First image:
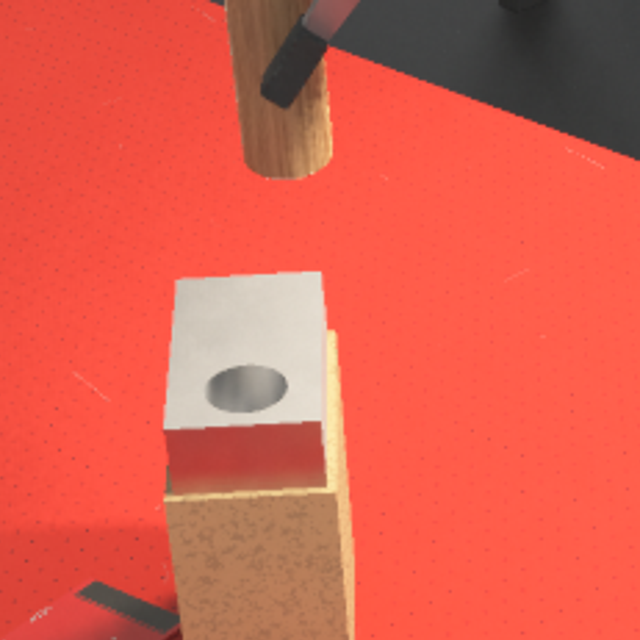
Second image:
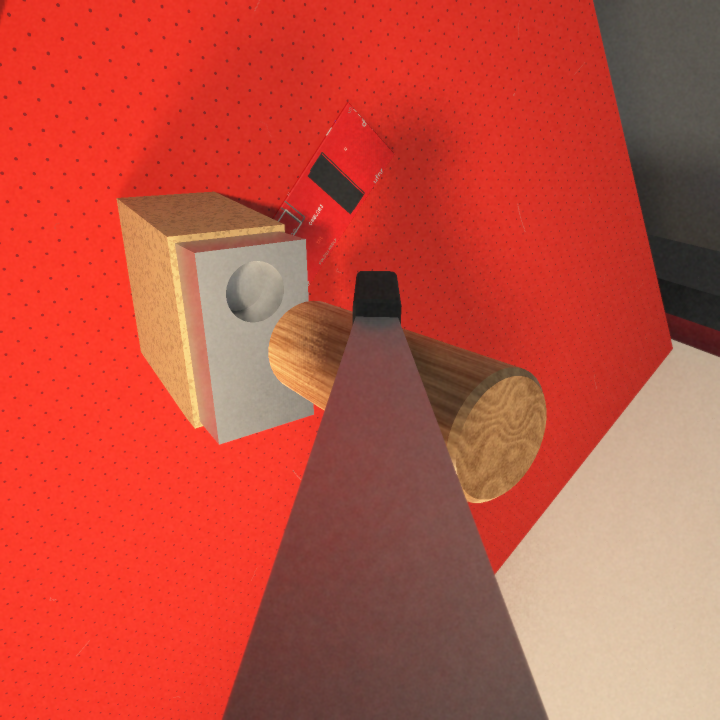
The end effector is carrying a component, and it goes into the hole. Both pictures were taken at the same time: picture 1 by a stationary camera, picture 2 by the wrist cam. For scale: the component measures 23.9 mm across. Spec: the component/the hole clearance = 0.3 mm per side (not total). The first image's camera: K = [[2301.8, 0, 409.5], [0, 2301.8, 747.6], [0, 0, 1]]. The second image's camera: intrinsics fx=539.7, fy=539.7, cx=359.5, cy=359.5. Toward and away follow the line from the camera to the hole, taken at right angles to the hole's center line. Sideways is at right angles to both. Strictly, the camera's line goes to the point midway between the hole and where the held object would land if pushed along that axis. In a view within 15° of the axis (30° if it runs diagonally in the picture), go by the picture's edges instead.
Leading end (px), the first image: (288, 157)
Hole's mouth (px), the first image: (245, 388)
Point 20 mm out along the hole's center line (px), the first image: (238, 330)
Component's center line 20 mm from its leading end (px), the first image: (281, 90)
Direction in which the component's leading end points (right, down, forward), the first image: [0.05, 0.68, 0.73]
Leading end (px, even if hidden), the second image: (308, 345)
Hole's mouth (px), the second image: (255, 292)
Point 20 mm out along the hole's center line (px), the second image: (278, 304)
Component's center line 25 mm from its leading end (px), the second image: (363, 371)
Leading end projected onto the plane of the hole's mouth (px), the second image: (206, 283)
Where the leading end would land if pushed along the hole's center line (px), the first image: (311, 397)
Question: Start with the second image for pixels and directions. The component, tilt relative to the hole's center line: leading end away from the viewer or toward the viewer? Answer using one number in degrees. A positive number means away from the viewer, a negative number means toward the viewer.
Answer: +2
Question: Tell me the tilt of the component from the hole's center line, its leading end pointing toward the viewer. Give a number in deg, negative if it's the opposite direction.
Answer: -2
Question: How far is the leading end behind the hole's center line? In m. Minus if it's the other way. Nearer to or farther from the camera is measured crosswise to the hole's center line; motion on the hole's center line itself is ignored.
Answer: -0.0192
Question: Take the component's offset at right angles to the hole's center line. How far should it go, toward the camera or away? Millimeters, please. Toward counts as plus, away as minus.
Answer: -19.2 mm
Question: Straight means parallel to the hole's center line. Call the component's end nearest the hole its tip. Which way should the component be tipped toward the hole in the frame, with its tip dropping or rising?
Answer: rising
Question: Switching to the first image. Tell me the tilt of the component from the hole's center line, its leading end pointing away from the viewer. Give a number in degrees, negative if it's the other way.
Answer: +4
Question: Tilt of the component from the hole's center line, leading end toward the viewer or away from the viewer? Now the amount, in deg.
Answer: 4° away
